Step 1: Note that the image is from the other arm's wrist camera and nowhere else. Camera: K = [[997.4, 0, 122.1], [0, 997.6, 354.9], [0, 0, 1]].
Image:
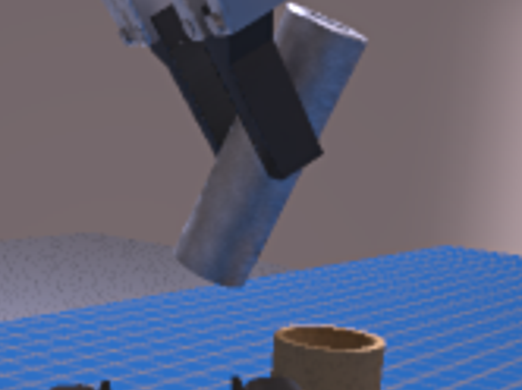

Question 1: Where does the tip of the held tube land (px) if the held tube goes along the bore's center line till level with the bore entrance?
[205, 317]
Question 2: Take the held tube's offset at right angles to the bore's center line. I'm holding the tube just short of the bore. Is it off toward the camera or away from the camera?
It's off away from the camera.
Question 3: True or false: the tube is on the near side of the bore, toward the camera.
False
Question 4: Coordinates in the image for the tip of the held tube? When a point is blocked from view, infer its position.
[209, 267]
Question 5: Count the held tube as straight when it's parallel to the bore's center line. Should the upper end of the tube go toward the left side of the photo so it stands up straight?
Yes
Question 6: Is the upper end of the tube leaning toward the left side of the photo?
No
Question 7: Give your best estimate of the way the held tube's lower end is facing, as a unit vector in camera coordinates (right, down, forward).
[-0.38, 0.82, 0.42]
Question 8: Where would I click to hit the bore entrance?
[329, 337]
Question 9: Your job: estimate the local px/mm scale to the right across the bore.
4.0
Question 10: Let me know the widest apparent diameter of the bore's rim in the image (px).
94
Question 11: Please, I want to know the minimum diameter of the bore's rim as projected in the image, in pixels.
21
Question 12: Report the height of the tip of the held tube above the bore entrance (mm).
13.6
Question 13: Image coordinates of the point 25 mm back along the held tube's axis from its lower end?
[250, 182]
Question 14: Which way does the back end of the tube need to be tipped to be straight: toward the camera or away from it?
The back end needs to be tipped away from the camera.
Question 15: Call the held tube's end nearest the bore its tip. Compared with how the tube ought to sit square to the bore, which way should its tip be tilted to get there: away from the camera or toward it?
Toward it
